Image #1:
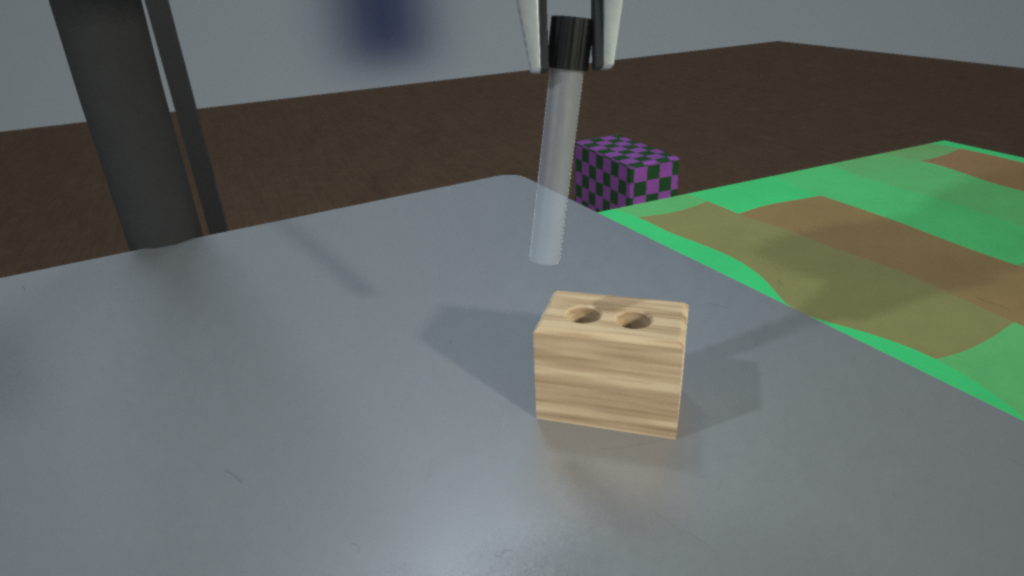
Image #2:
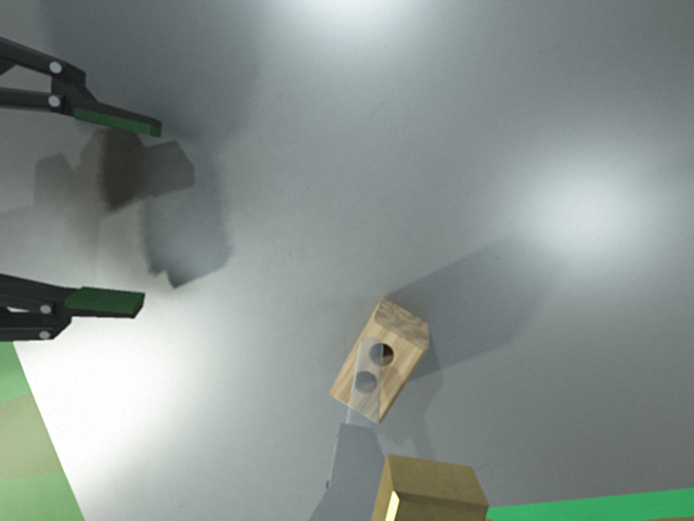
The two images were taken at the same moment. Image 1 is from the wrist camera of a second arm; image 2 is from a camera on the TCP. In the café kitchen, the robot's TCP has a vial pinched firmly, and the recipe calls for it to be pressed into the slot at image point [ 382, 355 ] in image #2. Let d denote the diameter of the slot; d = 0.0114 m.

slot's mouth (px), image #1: (583, 313)
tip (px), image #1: (544, 260)
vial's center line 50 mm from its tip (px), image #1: (563, 94)
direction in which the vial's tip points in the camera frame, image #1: [-0.09, 0.93, 0.34]
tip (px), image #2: (371, 345)
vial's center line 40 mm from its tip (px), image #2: (363, 415)
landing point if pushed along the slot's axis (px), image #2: (377, 327)
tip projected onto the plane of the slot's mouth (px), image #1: (546, 322)
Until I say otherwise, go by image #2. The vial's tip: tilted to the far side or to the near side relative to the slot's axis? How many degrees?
near side, 8 deg
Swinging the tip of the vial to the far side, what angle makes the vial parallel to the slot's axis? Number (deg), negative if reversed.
+8
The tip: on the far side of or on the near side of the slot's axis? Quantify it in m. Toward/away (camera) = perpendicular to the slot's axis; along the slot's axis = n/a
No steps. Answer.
near side, 0.0122 m
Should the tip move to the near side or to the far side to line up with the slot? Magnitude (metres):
far side, 0.0122 m
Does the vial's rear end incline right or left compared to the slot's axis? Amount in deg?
right, 7 deg
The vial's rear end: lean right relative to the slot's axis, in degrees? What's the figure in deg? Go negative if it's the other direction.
+7
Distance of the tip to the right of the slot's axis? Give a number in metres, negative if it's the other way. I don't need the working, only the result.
-0.0058
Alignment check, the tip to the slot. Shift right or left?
right
